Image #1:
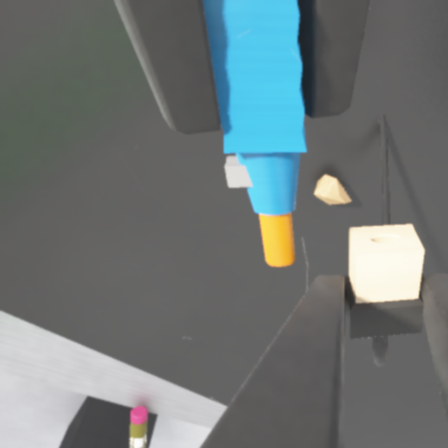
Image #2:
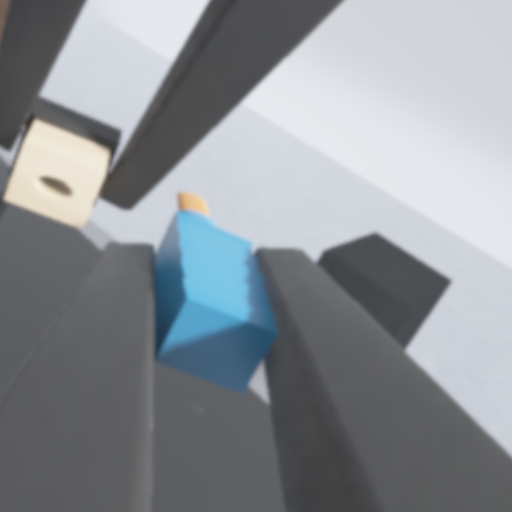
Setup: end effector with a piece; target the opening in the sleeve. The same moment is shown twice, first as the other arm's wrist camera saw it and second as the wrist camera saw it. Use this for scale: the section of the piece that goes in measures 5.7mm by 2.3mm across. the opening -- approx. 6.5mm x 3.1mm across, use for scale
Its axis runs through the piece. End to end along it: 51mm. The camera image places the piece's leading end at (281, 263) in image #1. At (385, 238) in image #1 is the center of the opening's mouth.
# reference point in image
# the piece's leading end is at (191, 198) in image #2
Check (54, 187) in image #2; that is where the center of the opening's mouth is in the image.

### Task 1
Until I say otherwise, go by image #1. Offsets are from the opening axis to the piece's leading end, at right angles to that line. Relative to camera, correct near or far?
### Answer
Far

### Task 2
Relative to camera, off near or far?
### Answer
Near

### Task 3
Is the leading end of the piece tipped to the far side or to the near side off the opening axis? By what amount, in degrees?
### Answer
Far side, 3.7 degrees

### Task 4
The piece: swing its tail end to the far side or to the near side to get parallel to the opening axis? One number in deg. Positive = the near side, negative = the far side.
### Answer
-3.7

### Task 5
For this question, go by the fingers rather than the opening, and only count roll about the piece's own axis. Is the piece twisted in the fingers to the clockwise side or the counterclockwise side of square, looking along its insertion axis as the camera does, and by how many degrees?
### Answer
the clockwise side, 21.9 degrees

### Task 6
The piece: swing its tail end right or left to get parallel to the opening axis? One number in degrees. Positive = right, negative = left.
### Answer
-0.7

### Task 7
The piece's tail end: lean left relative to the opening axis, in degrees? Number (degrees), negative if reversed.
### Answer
-0.7
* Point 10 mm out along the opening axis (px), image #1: (388, 196)
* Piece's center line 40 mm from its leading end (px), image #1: (254, 29)
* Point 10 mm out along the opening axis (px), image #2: (46, 210)
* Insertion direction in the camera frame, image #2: [-0.03, -0.48, 0.88]
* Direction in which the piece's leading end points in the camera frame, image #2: [-0.05, -0.43, 0.90]
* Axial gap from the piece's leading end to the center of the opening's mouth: 0 mm
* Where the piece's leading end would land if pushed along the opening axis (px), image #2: (191, 198)
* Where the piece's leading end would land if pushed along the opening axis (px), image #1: (281, 264)

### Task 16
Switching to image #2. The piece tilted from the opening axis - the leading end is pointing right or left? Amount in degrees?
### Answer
Left, 0.7 degrees
